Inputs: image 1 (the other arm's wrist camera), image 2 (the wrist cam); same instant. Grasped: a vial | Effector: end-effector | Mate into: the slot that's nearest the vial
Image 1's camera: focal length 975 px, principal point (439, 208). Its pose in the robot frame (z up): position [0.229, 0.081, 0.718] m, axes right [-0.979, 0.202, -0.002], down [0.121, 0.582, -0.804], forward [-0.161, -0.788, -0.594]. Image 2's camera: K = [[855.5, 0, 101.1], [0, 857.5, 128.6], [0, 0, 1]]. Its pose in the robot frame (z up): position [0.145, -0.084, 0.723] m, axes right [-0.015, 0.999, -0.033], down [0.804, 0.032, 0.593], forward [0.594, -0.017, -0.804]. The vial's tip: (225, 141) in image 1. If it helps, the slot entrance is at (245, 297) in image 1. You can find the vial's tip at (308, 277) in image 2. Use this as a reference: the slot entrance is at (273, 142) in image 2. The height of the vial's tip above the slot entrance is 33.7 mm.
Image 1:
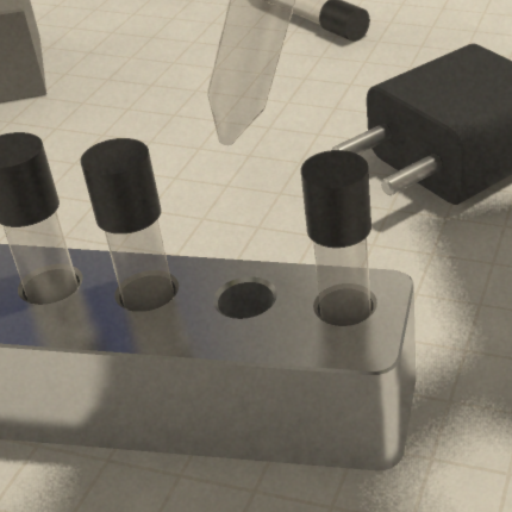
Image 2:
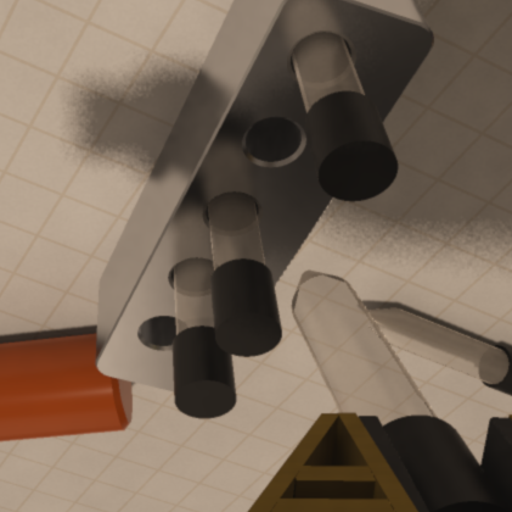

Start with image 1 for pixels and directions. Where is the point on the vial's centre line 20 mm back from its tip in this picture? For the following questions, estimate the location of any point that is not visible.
(254, 33)

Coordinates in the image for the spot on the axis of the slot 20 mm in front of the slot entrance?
(231, 208)

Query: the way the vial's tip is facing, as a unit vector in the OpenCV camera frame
[-0.33, 0.77, 0.55]

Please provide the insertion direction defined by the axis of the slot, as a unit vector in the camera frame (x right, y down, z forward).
[0.00, 0.80, 0.59]

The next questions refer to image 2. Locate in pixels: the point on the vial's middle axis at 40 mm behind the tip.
(410, 458)

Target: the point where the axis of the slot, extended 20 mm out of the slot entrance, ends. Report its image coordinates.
(290, 218)

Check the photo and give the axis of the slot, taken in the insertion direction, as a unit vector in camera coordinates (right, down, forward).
[0.03, -0.59, 0.80]

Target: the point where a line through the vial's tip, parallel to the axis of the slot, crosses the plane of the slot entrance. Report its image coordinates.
(278, 138)

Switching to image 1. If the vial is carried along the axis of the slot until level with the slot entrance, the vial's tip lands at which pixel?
(250, 298)

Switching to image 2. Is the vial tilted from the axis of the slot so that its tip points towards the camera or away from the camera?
away

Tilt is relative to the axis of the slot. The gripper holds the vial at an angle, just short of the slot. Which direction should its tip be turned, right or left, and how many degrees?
Right, 9 degrees

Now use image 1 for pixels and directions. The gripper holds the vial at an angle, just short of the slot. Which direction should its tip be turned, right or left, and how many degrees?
Right, 19 degrees

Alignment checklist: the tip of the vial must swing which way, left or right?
right
